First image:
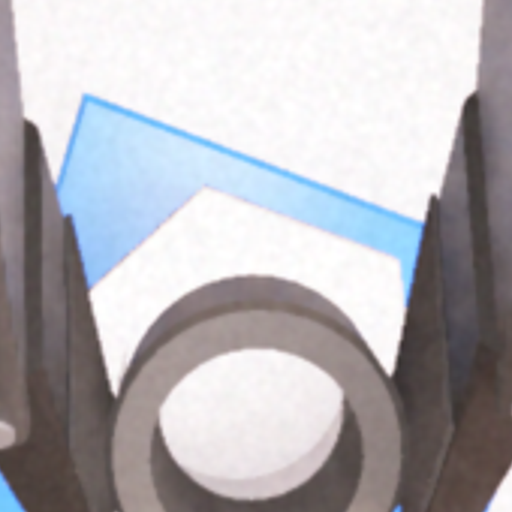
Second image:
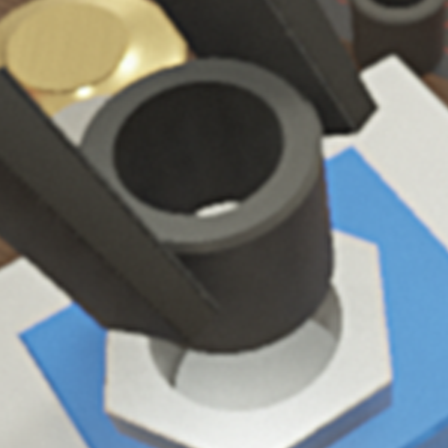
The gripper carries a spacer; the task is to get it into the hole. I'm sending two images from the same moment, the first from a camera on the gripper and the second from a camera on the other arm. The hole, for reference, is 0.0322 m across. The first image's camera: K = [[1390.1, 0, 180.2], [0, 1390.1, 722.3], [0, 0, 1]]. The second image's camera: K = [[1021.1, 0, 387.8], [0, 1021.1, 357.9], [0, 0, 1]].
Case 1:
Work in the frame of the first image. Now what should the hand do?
Move the spacer 1 mm left and 1 mm down in the image. Then guide it straight in.
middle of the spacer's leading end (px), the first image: (251, 409)
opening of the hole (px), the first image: (239, 396)
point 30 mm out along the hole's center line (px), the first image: (244, 442)
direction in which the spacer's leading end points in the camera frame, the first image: [0.03, -0.40, 0.92]
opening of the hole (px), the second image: (245, 323)
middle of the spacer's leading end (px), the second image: (231, 263)
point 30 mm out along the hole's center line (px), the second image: (214, 211)
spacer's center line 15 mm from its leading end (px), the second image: (214, 203)
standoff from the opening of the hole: 15 mm
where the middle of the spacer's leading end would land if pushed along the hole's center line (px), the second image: (245, 315)
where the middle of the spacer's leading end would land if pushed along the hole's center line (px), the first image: (248, 388)
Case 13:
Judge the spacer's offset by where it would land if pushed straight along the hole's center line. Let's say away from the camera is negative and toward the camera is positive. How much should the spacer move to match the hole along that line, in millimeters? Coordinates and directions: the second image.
+1 mm
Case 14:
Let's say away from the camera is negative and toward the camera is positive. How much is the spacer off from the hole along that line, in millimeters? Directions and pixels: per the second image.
-1 mm
